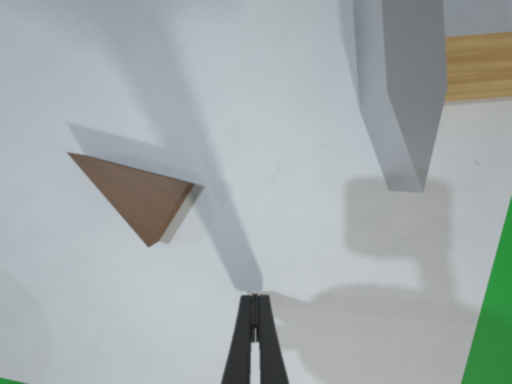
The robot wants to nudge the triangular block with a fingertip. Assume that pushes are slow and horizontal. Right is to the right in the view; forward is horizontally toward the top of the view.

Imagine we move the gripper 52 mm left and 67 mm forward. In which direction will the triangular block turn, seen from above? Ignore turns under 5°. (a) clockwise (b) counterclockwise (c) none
b
